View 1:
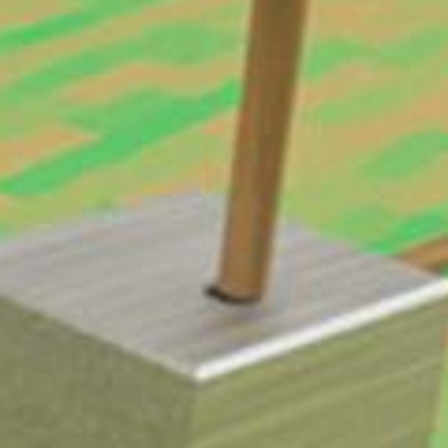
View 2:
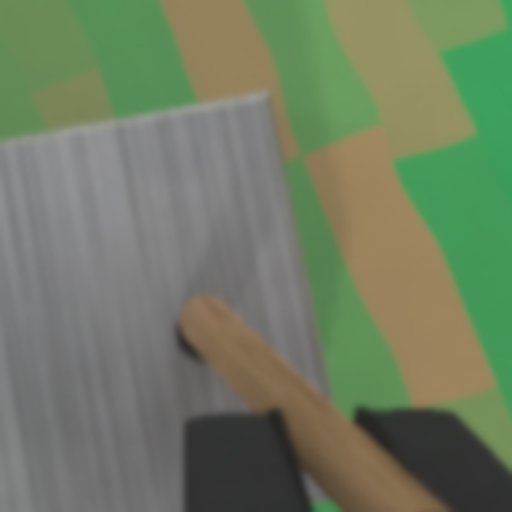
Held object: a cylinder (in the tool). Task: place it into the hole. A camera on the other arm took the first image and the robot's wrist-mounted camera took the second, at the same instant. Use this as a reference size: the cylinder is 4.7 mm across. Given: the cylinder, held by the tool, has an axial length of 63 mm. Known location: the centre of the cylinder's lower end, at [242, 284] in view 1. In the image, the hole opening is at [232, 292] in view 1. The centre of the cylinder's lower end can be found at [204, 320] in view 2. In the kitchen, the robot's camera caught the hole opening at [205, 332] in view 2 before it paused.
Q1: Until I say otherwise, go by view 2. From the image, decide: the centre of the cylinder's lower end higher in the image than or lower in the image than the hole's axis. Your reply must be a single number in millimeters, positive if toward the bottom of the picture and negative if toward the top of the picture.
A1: -1.1
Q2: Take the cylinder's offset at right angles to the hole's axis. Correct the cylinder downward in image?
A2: Yes
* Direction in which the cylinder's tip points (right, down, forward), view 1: [-0.04, 0.77, 0.64]
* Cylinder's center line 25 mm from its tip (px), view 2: [270, 388]
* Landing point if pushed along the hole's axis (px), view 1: [241, 290]
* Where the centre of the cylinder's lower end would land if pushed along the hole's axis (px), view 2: [204, 320]
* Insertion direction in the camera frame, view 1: [-0.07, 0.88, 0.47]
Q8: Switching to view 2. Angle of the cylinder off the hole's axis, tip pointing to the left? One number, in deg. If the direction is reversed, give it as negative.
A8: 8
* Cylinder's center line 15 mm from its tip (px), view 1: [262, 136]
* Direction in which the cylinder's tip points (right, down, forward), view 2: [-0.08, 0.01, 1.00]
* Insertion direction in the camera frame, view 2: [0.06, 0.14, 0.99]
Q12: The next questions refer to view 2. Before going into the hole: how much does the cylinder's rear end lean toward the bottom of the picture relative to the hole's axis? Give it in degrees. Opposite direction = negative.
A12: 8
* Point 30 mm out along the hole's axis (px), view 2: [229, 366]
